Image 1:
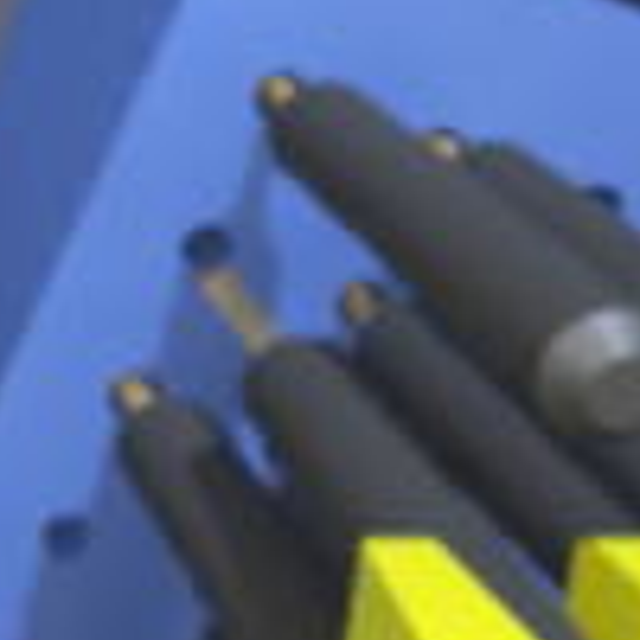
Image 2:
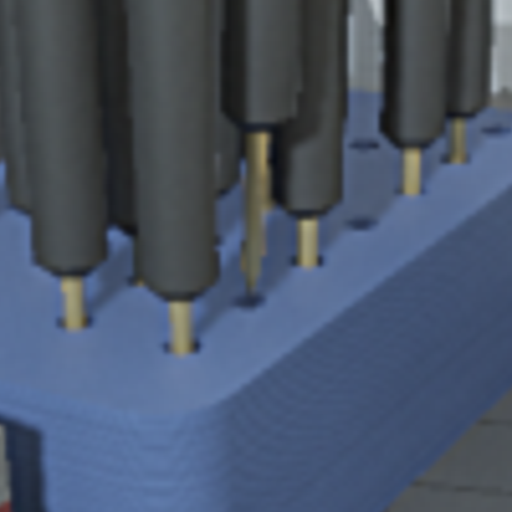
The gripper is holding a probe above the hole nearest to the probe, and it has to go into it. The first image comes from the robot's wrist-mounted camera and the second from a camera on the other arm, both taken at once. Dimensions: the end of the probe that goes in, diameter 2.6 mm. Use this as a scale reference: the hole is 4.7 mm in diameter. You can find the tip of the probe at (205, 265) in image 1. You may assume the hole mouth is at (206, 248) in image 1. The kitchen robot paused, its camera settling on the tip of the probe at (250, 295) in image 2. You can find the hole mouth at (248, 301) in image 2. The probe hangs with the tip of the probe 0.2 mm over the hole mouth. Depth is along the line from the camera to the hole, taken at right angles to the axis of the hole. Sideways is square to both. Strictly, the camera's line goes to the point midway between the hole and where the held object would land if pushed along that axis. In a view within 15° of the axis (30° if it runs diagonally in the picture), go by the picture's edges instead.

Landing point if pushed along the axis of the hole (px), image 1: (205, 264)
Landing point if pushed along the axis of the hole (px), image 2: (250, 296)
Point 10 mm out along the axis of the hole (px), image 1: (249, 298)
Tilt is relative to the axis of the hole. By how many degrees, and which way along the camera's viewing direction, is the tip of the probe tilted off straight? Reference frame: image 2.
2° away from the camera
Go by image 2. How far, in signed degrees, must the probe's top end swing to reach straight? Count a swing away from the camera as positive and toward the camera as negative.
+2°
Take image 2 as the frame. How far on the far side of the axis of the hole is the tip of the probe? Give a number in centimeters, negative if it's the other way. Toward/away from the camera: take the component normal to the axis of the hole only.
+0.1
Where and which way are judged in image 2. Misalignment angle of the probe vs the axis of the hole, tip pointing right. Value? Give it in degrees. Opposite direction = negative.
-3
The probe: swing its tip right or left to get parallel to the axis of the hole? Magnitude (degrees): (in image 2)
3° right
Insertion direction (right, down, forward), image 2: [0.03, 0.88, 0.48]
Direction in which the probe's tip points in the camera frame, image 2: [-0.02, 0.86, 0.50]
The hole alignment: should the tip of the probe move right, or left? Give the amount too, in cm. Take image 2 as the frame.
0.0 cm
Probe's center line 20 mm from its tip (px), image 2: (256, 141)
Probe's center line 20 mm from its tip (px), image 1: (282, 366)
